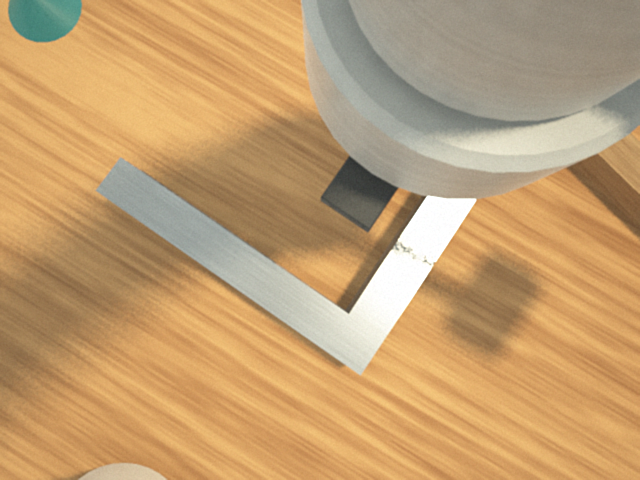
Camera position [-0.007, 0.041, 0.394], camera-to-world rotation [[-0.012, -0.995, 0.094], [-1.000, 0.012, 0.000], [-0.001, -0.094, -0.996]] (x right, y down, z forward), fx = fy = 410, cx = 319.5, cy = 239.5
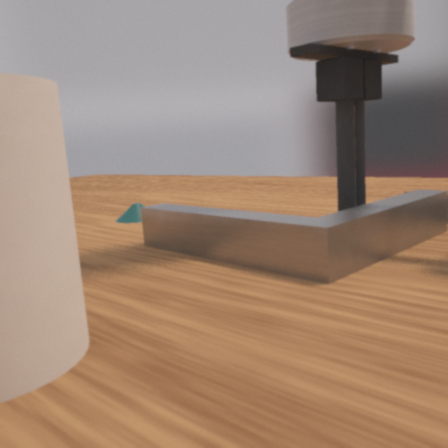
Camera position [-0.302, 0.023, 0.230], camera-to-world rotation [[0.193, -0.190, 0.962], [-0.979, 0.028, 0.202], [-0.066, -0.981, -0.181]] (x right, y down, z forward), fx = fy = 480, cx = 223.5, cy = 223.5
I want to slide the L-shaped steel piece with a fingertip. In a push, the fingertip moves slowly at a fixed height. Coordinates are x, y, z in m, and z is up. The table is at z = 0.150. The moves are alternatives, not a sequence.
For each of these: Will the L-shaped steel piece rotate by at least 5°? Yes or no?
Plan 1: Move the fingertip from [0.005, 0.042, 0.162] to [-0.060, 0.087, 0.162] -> No
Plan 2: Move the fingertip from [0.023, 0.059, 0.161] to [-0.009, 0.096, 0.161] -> Yes
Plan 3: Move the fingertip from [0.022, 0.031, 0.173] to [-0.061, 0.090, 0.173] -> No
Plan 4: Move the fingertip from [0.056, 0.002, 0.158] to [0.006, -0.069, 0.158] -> Yes
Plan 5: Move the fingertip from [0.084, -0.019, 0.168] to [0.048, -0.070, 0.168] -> Yes
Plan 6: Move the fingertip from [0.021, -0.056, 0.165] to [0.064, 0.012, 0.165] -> Yes
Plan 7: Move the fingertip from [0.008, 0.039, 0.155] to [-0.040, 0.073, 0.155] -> No
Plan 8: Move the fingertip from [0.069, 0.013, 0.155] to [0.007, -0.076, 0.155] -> Yes
